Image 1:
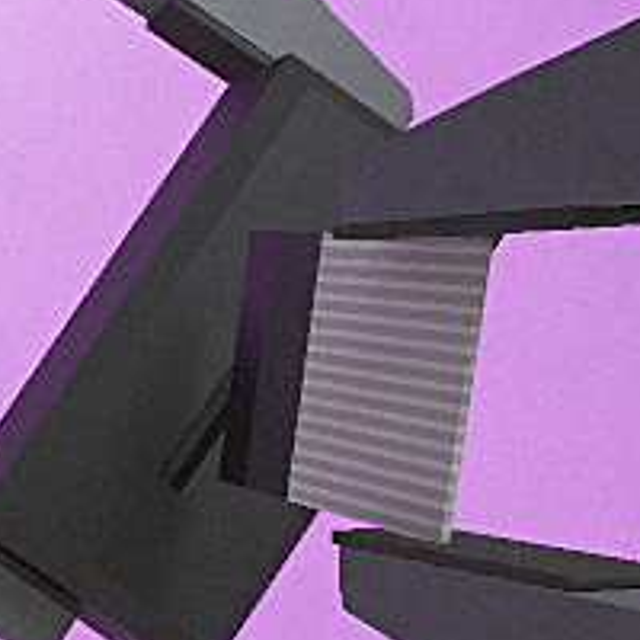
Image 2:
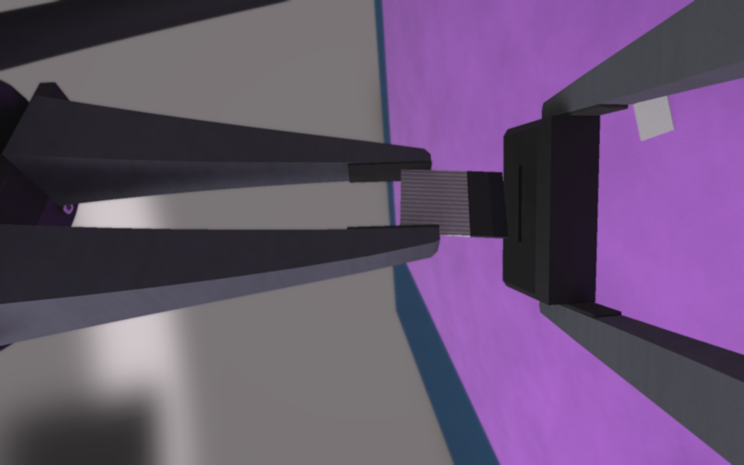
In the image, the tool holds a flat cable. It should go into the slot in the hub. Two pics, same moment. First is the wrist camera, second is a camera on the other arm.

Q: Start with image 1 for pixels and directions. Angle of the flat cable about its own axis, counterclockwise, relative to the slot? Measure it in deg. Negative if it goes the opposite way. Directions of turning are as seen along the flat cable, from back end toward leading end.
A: 31
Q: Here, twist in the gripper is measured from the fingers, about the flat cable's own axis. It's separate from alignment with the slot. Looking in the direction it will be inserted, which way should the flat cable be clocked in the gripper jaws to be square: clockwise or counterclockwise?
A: Counterclockwise
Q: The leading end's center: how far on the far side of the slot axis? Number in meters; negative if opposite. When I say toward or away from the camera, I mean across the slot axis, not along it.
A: -0.002
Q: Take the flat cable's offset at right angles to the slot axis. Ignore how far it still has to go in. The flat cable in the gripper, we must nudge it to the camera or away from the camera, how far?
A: Away from the camera, 2 mm.
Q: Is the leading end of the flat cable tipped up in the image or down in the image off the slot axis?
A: Up
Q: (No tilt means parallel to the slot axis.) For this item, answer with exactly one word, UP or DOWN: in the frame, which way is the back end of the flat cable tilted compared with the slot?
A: DOWN
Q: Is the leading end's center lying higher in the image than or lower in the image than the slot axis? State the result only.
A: Higher
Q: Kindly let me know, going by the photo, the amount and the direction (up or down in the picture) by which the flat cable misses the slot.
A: Up, 2 mm
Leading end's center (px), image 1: [240, 356]
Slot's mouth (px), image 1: [241, 381]
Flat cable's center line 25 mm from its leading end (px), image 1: [432, 388]
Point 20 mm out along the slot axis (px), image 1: [353, 366]
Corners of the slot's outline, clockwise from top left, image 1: [300, 269], [322, 284], [181, 494], [159, 478]
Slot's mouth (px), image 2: [519, 203]
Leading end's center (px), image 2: [504, 204]
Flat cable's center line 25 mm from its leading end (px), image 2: [413, 200]
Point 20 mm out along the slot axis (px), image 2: [451, 205]
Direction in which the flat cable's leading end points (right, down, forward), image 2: [1.00, 0.04, -0.04]
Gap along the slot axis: 0.006 m
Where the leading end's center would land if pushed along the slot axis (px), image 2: [524, 203]
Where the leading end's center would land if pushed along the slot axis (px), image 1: [211, 361]
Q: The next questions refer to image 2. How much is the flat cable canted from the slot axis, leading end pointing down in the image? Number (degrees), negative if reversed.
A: 4
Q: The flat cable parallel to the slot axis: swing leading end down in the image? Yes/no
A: No
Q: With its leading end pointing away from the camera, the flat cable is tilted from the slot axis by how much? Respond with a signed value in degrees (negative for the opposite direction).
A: -10
